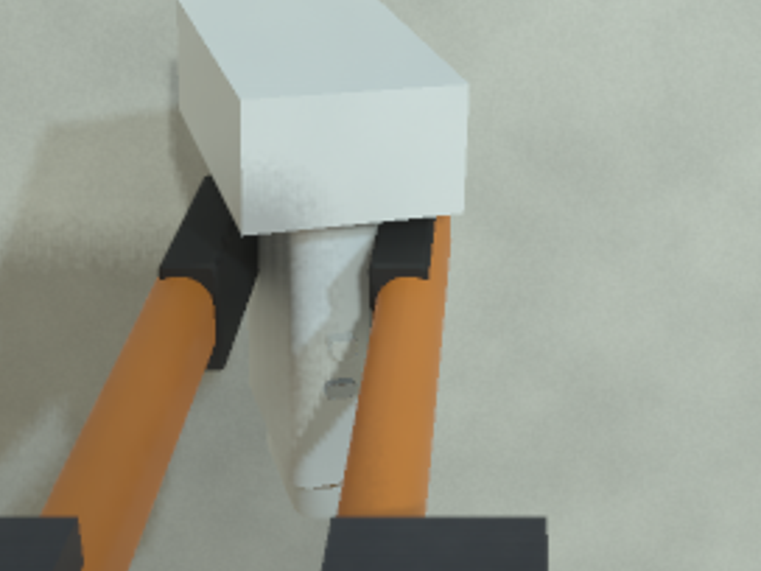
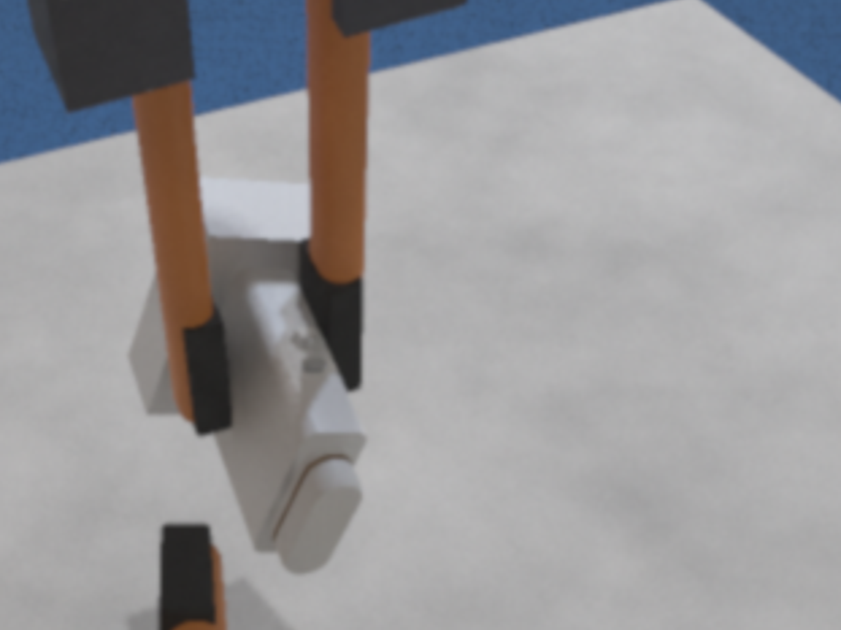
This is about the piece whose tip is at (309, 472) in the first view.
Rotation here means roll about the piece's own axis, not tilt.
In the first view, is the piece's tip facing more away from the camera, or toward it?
Away
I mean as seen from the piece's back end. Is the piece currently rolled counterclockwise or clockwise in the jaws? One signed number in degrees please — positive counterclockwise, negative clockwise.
21
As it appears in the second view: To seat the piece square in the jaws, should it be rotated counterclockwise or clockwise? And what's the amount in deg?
Counterclockwise, 21 deg
